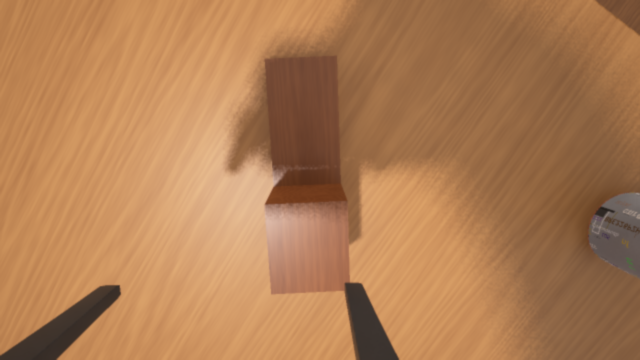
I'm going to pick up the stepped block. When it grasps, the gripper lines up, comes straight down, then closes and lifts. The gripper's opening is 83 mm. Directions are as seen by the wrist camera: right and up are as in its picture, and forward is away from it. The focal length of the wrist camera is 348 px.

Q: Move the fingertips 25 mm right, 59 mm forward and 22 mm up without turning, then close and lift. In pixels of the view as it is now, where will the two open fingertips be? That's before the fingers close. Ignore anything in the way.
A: [229, 215] and [382, 214]

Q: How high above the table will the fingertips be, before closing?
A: 54 mm

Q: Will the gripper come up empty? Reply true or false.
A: false

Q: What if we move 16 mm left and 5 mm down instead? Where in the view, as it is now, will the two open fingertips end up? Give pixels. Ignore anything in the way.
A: [75, 302] and [300, 299]

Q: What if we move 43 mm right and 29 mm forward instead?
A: [253, 269] and [434, 267]

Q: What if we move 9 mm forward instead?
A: [133, 282] and [342, 280]

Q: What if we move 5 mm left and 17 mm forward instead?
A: [131, 276] and [328, 274]
